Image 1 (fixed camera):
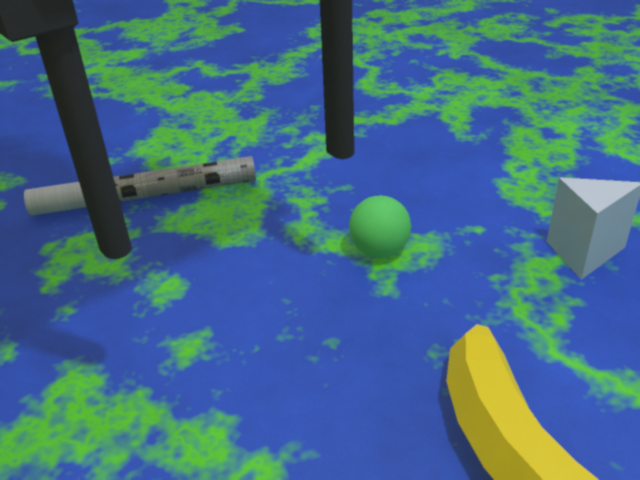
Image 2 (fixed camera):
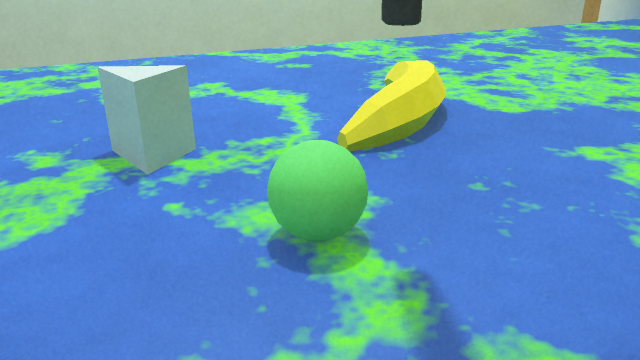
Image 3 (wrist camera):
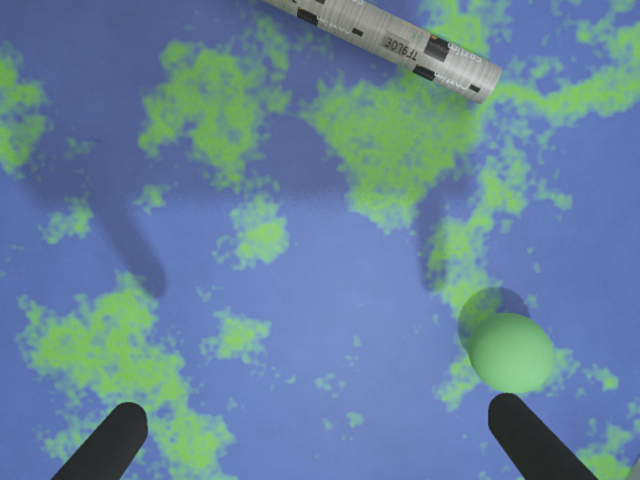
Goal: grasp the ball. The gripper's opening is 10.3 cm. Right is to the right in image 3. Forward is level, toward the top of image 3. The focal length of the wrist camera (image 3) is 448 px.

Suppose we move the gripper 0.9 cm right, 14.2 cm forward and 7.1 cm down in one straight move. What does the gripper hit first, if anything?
The marker

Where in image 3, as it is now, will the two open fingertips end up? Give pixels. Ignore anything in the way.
(216, 17) and (459, 13)

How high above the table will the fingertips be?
-0.1 cm

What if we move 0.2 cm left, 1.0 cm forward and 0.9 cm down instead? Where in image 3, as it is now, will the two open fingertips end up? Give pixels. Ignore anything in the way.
(152, 378) and (473, 370)

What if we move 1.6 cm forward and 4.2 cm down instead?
(186, 328) and (447, 323)

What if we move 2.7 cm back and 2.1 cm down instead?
(173, 464) and (461, 457)

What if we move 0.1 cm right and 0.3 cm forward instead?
(151, 414) and (490, 406)

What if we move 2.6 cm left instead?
(62, 423) and (402, 415)

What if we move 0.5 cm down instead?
(154, 414) and (480, 406)
